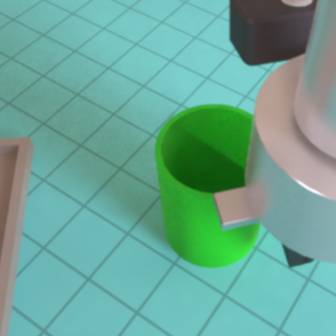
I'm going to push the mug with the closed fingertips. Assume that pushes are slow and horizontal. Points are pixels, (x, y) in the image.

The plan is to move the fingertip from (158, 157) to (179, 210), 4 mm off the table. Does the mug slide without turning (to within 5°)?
No
